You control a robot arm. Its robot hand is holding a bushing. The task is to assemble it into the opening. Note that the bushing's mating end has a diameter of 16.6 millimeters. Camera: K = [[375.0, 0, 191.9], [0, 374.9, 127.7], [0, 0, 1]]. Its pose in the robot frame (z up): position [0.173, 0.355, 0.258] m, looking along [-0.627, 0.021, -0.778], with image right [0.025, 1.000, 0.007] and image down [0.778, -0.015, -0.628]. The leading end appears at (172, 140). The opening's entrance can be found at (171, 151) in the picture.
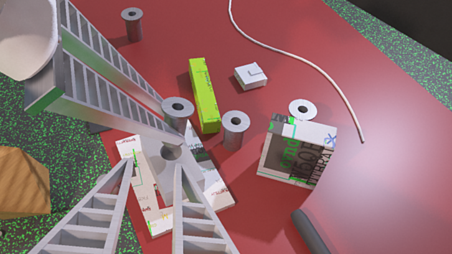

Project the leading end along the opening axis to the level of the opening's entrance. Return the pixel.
(172, 152)
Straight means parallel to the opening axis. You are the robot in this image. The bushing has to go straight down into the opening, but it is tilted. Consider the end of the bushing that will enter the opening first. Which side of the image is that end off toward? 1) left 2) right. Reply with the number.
1
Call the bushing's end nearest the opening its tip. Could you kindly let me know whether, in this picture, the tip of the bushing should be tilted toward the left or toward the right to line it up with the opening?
The tip should be tilted toward the right.
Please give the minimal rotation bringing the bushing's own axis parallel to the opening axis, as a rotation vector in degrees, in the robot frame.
[9, 11, 0]
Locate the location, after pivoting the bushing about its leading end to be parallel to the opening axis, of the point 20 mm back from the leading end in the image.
(171, 122)
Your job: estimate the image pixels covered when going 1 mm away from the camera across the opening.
1.1
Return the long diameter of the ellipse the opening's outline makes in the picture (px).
22
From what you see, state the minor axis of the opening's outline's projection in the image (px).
18
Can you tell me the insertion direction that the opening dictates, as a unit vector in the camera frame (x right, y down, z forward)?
[-0.01, 0.63, 0.78]
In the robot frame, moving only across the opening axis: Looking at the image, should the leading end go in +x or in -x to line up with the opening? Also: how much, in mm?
1 mm -x
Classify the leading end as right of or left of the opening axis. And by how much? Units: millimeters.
1 mm right
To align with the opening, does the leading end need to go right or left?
Left
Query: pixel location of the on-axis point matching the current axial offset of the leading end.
(170, 138)
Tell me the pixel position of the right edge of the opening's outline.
(182, 150)
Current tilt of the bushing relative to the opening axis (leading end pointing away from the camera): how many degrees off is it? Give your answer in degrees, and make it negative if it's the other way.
-11
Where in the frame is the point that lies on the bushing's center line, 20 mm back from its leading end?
(175, 118)
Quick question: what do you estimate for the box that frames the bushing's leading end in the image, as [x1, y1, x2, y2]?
[160, 132, 183, 147]
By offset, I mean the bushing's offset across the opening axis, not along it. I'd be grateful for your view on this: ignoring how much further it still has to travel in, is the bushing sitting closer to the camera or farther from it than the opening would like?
closer
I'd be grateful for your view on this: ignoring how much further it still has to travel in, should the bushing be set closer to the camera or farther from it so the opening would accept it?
farther
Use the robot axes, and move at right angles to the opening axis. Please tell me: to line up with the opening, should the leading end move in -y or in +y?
-y
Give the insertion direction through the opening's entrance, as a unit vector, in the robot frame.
[0.00, 0.00, -1.00]
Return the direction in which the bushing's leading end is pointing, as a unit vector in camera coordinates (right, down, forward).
[-0.16, 0.76, 0.63]
